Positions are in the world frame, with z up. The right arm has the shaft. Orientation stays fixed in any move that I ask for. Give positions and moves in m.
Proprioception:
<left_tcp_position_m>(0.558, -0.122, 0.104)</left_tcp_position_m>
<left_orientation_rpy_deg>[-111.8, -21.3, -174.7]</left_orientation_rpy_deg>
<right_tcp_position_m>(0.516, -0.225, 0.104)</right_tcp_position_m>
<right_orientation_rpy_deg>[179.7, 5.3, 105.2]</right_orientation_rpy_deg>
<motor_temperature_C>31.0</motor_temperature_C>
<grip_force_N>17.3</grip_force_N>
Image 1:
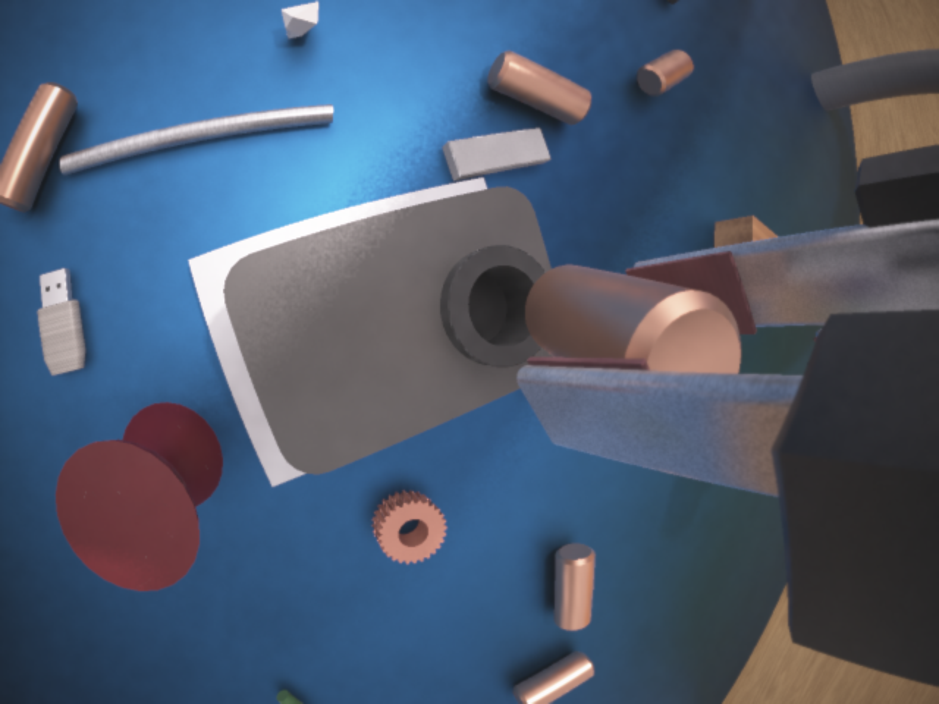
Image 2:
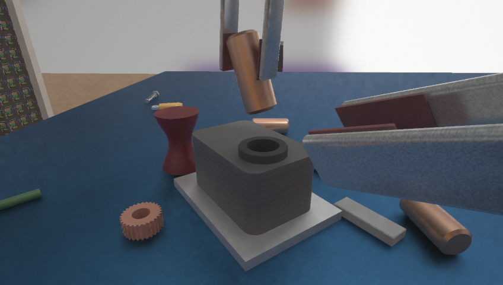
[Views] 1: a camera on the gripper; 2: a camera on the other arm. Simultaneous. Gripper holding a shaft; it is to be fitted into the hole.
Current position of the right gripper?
(0.516, -0.225, 0.104)

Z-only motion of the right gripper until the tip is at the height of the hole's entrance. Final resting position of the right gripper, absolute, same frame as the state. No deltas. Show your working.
Now at (0.516, -0.225, 0.104)
Move by (0.000, 0.000, -0.024)
x: 0.516 + 0.000 = 0.516
y: -0.225 + 0.000 = -0.225
z: 0.104 - 0.024 = 0.080
Final answer: (0.516, -0.225, 0.080)

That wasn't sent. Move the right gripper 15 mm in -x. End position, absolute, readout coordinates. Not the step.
(0.501, -0.225, 0.104)
